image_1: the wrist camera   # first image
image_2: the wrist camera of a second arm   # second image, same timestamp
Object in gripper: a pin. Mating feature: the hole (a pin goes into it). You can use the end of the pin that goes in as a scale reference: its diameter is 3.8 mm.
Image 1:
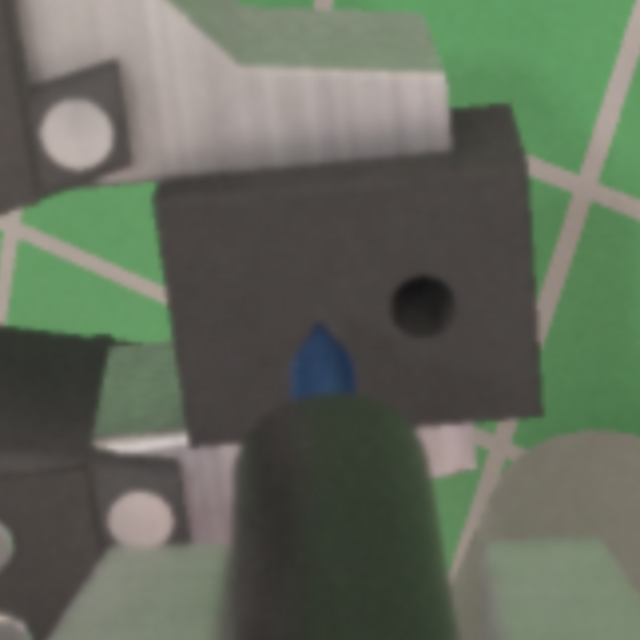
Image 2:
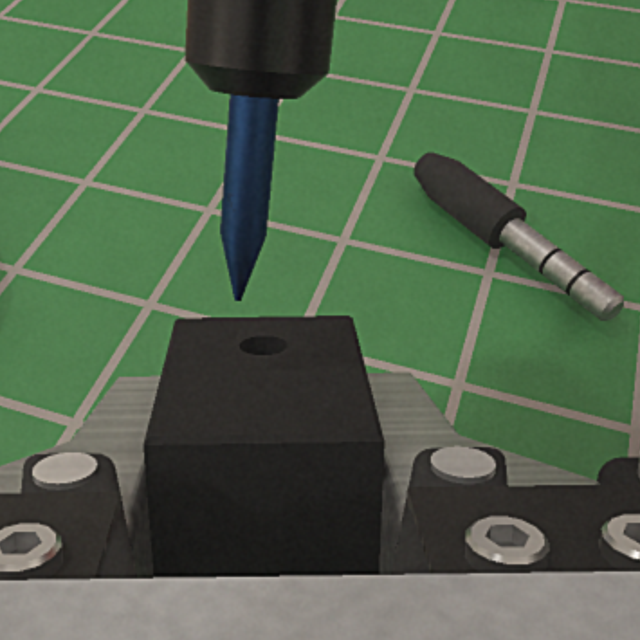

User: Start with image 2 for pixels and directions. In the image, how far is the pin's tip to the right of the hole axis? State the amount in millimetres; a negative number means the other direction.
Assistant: -2.2
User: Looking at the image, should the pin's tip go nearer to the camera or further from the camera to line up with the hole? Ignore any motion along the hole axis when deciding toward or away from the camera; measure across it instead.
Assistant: further
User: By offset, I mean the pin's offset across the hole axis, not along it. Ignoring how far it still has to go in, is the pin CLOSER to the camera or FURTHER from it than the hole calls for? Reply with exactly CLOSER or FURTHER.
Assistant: CLOSER
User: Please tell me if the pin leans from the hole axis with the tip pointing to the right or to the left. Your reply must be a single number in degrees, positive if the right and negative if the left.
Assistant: -6
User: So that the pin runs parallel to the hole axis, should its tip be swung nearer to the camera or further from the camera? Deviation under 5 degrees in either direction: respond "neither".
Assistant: neither
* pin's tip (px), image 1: (319, 326)
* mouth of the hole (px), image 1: (423, 307)
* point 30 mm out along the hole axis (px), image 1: (442, 504)
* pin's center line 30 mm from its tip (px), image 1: (340, 595)
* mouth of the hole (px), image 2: (263, 345)
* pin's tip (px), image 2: (237, 300)
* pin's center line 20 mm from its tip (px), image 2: (258, 50)
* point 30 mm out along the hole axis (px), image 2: (257, 5)
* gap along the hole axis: 7.1 mm
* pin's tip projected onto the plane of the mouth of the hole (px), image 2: (240, 377)
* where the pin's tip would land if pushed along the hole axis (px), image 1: (320, 288)
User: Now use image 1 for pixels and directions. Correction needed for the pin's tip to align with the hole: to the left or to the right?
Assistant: right
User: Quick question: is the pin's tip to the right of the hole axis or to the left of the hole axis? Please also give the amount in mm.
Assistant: left, 6.9 mm
